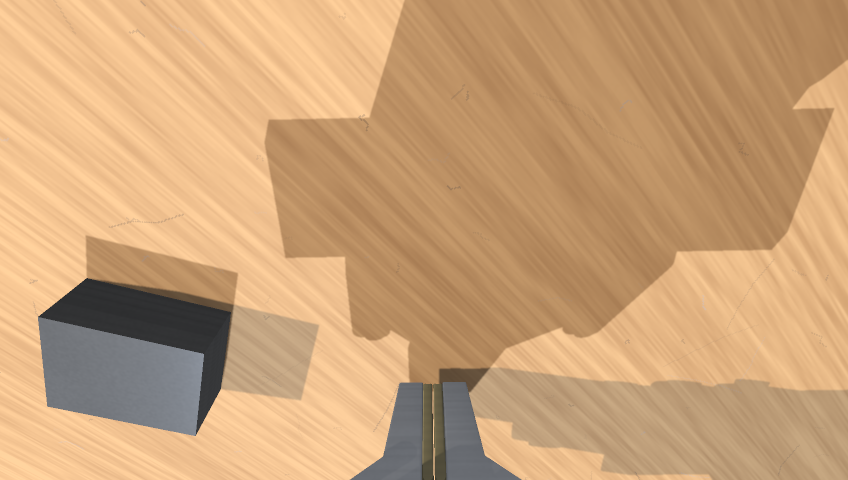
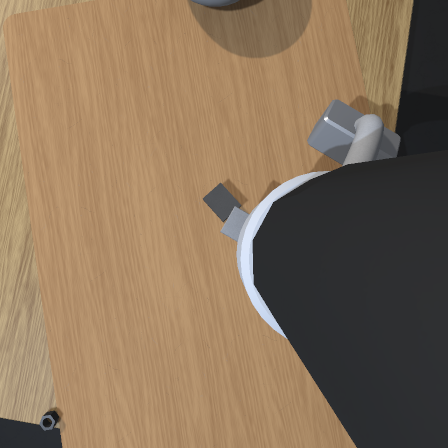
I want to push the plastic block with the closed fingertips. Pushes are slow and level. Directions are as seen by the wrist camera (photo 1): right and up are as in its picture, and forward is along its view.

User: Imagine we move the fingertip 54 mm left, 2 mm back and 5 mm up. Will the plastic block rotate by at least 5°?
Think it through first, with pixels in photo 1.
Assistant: The push goes from (433, 405) to (181, 387).
In photo 1, it goes mostly left.
The center of mass is at (141, 357).
The push's line passes below the center of mass.
Pushing left, below the center of mass, turns it clockwise.
Answer: Yes.
